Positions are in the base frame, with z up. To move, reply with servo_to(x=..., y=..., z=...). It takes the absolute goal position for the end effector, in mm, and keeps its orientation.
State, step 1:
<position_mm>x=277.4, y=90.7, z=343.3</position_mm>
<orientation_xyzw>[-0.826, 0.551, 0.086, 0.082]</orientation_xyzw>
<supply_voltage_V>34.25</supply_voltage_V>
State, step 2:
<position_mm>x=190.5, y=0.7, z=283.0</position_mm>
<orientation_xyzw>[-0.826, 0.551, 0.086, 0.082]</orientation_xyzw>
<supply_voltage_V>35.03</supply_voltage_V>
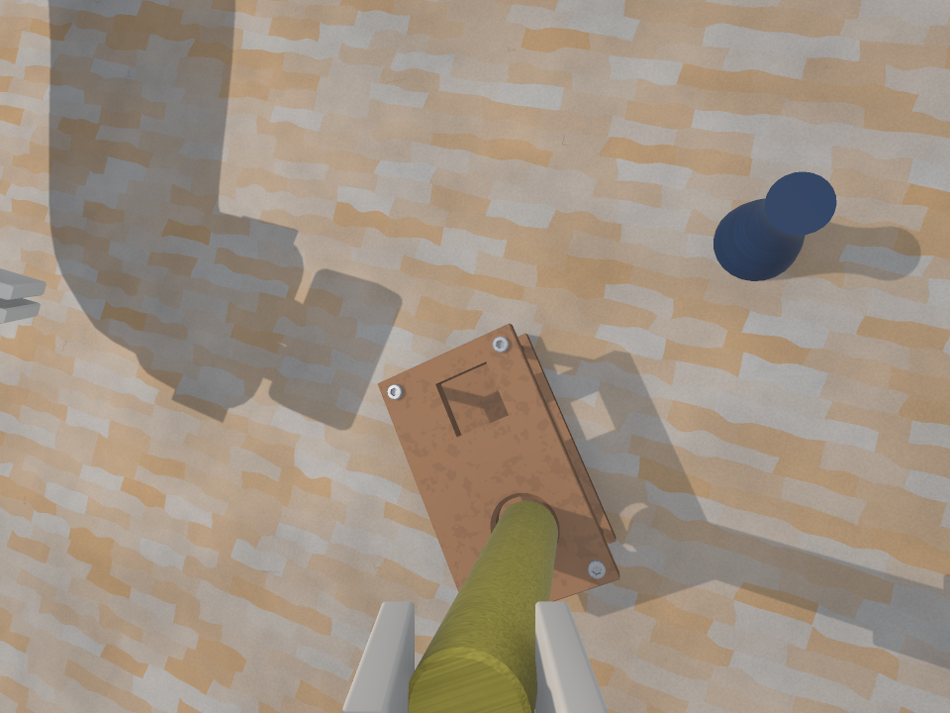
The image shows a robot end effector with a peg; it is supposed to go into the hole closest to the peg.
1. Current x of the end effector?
190.5
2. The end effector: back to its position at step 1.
servo_to(x=277.4, y=90.7, z=343.3)
